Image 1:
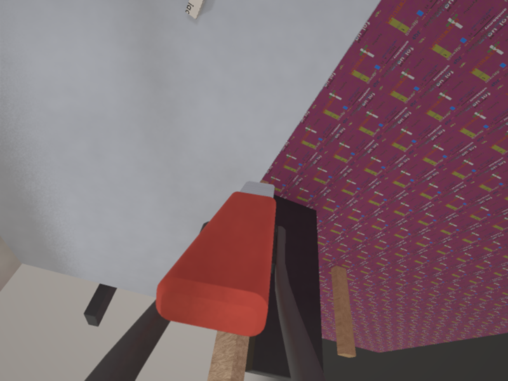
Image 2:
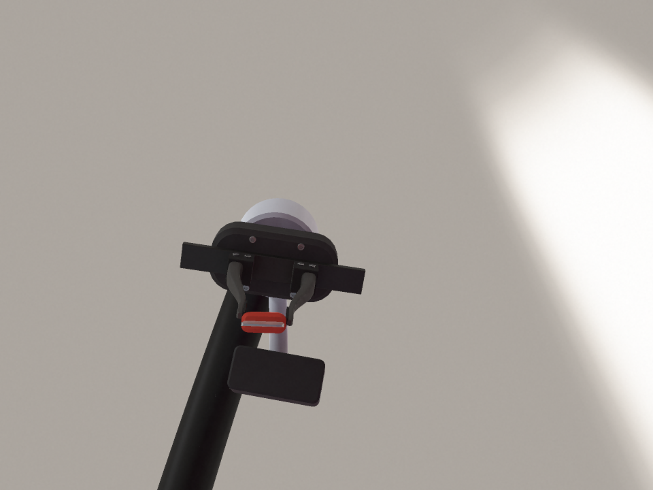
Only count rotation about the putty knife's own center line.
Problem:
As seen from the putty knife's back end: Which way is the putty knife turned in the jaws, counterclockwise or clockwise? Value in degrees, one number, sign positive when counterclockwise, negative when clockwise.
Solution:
-6.3
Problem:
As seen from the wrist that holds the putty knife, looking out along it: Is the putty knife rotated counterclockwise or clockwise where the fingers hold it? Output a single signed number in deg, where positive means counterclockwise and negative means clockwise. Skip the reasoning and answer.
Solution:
-6.3
